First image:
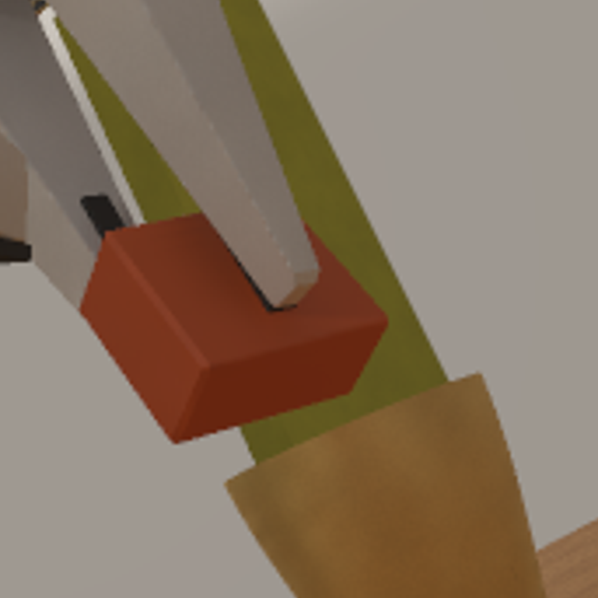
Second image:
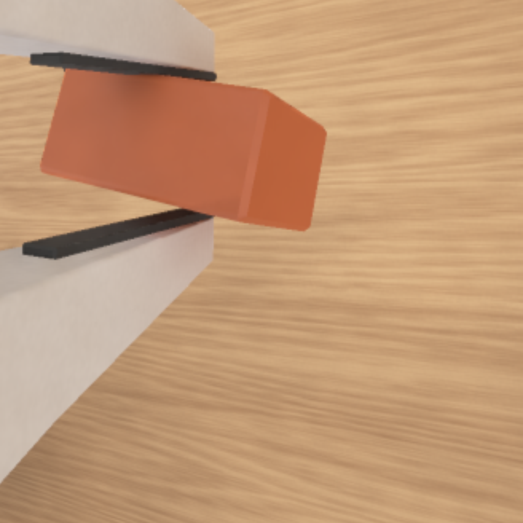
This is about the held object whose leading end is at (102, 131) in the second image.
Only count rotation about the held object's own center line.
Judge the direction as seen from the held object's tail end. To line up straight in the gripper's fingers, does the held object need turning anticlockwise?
yes
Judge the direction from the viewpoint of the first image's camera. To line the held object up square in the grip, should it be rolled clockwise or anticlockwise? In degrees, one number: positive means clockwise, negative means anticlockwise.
11
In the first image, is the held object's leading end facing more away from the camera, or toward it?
toward
